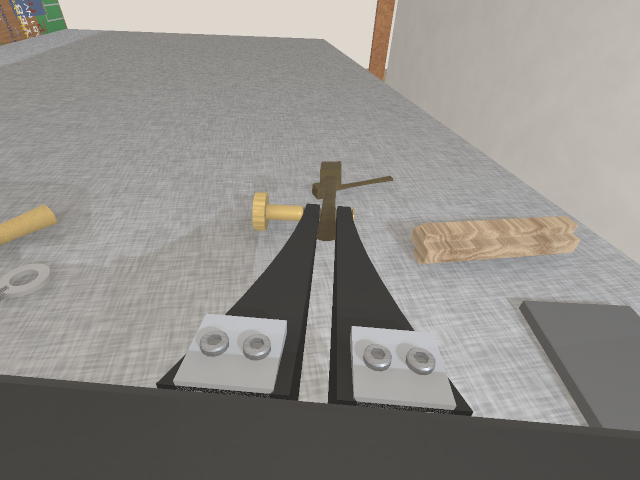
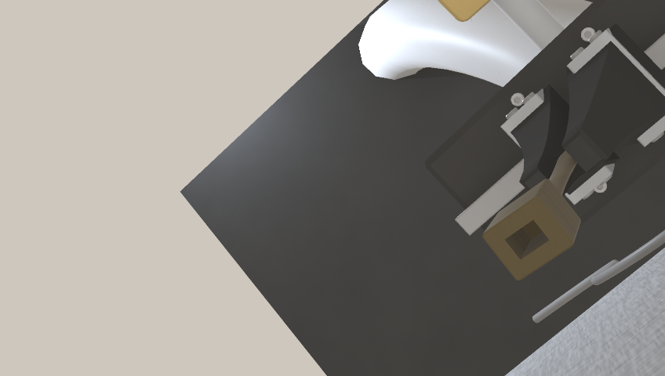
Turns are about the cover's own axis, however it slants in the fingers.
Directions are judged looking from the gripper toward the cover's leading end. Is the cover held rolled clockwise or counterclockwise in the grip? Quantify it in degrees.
5° counterclockwise
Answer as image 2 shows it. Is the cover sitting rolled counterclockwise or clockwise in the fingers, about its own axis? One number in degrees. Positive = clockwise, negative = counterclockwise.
5
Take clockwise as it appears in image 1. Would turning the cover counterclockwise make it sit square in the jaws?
No
